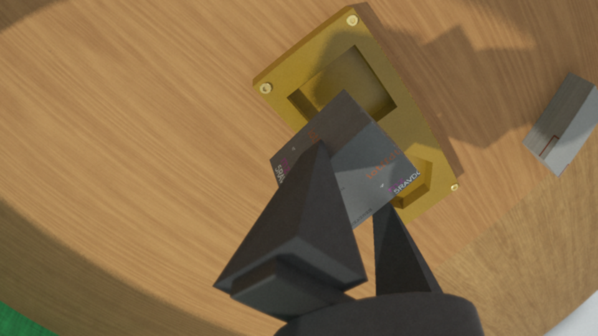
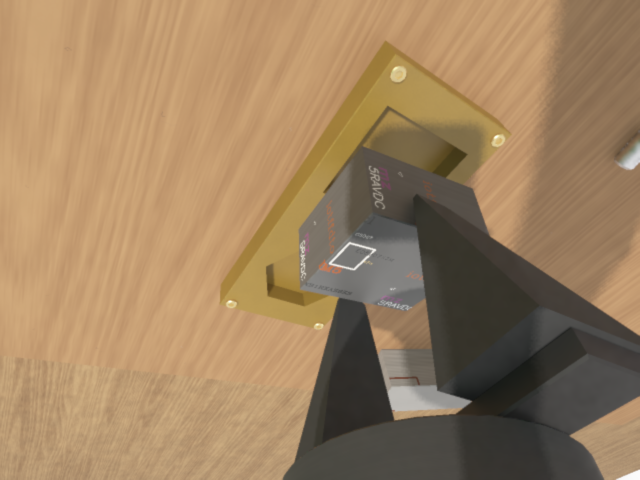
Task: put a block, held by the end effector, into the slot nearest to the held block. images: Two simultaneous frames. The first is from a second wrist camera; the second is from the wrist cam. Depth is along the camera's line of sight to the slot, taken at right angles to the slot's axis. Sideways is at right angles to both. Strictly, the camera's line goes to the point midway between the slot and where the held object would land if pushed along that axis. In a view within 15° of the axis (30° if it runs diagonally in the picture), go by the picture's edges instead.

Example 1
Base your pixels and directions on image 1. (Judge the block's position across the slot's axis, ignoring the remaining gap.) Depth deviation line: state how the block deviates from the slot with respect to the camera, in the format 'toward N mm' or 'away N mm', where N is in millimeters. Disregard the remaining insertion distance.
away 4.2 mm
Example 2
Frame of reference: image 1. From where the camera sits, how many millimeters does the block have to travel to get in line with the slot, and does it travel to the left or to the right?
18.9 mm, to the right
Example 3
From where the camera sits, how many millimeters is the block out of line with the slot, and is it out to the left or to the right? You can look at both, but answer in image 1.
18.9 mm, to the left
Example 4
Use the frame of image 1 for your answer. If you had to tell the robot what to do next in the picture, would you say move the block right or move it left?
I'd say move it right.
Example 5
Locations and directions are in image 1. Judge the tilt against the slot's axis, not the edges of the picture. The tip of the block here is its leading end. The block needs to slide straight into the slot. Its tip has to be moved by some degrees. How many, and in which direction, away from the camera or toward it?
12 degrees, away from the camera.
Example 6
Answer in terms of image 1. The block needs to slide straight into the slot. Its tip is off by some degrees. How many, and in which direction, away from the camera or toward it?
12 degrees, toward the camera.
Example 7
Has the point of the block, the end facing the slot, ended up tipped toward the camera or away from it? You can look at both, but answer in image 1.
Toward the camera
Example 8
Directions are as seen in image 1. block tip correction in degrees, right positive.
3
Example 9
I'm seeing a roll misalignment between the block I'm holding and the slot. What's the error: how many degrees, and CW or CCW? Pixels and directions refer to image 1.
6° CCW
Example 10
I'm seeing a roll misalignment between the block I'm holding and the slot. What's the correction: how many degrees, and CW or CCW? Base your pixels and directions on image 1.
6° CW
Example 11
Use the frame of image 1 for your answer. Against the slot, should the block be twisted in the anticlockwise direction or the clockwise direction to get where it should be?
clockwise
